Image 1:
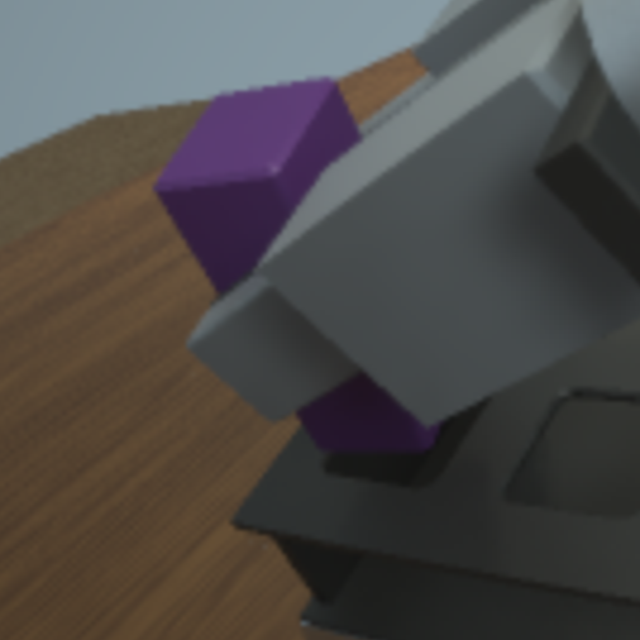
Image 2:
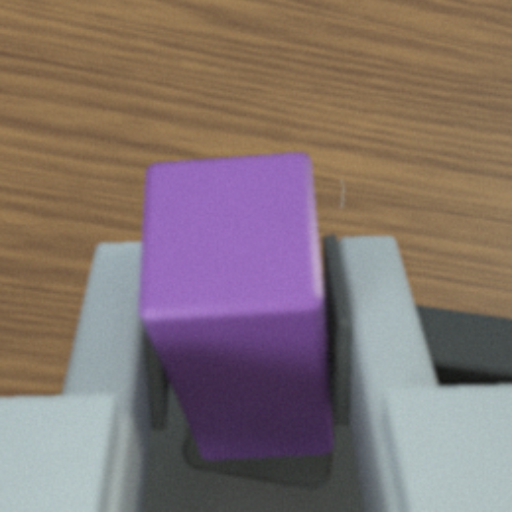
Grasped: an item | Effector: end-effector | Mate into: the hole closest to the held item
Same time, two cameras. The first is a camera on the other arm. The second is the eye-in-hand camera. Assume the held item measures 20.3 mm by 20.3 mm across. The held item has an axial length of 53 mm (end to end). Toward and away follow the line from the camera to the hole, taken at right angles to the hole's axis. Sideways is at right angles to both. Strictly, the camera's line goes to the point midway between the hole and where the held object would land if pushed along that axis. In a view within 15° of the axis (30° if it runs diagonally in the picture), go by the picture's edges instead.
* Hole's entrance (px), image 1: x=407, y=426
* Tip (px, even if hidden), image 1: x=394, y=402
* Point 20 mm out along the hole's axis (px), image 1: x=354, y=329
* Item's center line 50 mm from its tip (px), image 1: x=250, y=146
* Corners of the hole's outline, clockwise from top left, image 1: x=388, y=372, x=498, y=382, x=429, y=487, x=317, y=470
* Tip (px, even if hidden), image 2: x=264, y=391
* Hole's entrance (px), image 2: x=264, y=403
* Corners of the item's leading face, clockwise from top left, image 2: x=206, y=337, x=318, y=331, x=328, y=449, x=206, y=456
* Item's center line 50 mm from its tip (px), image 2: x=230, y=239
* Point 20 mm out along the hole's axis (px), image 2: x=264, y=350
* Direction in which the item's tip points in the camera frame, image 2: [0.10, 0.65, 0.75]
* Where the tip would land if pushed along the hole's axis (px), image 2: x=264, y=403
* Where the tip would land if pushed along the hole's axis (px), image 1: x=407, y=425

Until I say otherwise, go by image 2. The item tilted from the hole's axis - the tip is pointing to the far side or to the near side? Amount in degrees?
Far side, 3 deg

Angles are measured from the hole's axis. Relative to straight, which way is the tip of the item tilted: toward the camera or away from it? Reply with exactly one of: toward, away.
away

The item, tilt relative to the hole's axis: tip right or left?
Right

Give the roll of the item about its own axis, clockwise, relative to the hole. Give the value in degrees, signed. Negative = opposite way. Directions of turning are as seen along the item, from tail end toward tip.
-10

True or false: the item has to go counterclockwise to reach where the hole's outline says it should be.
False.
